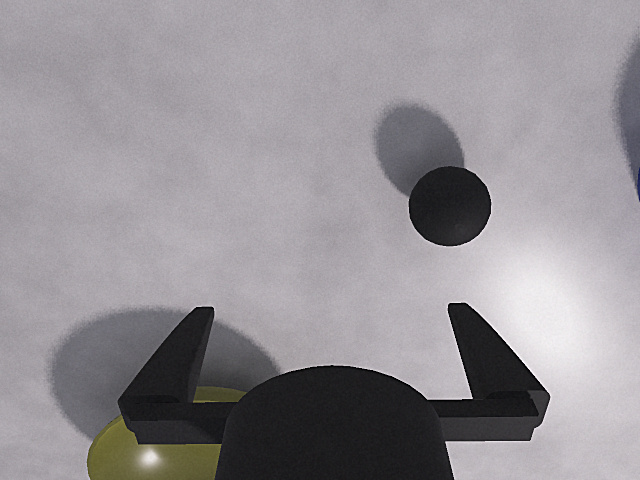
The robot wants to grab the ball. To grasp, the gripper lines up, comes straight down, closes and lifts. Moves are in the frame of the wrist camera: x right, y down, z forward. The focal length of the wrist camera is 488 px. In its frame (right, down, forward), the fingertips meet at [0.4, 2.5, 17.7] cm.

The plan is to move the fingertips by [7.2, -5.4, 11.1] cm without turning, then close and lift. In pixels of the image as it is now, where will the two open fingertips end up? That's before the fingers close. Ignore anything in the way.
[375, 193] and [520, 190]

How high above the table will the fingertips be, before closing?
0.5 cm

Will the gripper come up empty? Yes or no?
No

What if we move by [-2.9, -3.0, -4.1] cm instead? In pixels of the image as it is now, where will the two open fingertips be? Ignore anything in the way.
[80, 223] and [383, 217]

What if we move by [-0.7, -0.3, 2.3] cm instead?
[208, 295] and [415, 292]
